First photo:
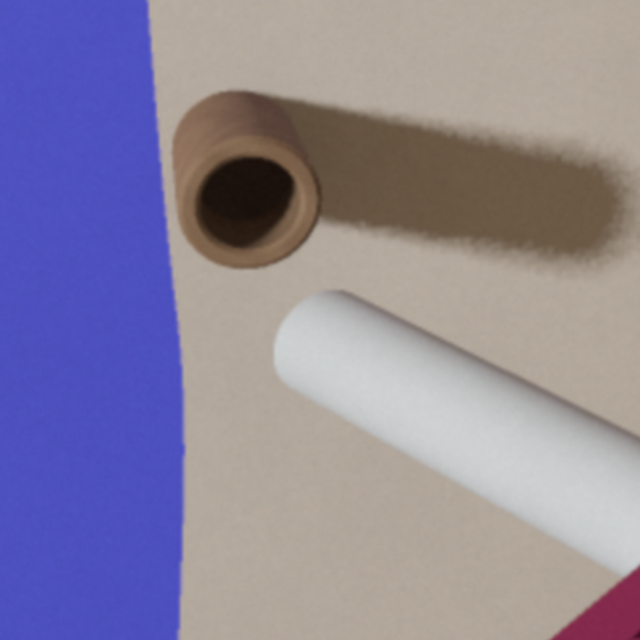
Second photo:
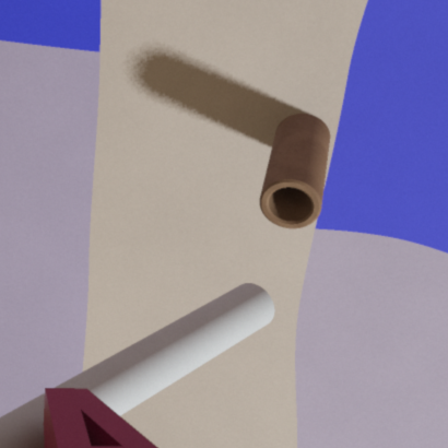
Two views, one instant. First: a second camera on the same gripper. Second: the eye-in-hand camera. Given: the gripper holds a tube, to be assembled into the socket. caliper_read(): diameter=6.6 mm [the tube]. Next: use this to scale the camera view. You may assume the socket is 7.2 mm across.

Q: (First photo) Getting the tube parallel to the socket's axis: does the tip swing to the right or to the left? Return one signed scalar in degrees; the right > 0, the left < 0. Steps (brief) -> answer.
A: Tip at (323, 341)
20 mm back along its center line: (520, 446)
If it were straight, that would be at (355, 434)
The difference has a component of 171.7 px to the right
At about 19.34 px/mm, that's 171.7 / 19.34 = 8.9 mm
Its rear end leans asin(8.9 / 20) = 26° that way, so its tip points to the left
Answer: +26
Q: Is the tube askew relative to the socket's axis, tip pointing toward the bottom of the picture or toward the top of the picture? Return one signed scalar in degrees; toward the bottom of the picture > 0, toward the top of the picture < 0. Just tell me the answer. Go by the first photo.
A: -7
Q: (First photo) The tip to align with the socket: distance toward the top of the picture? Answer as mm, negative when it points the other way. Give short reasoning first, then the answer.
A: Tip at (323, 341), socket at (250, 203)
Gap along the axis ≈ 33.3 mm
Pushed straight in, it lands at (287, 234)
Its miss has a component of 34.0 px toward the bottom of the picture
Scale that way ≈ 12.9 px/mm
Offset = 34.0 / 12.9 = 2.6 mm
Answer: +2.6
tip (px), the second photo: (253, 304)
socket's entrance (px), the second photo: (289, 205)
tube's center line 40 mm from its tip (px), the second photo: (66, 414)
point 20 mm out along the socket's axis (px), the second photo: (277, 270)
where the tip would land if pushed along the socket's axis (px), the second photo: (277, 189)
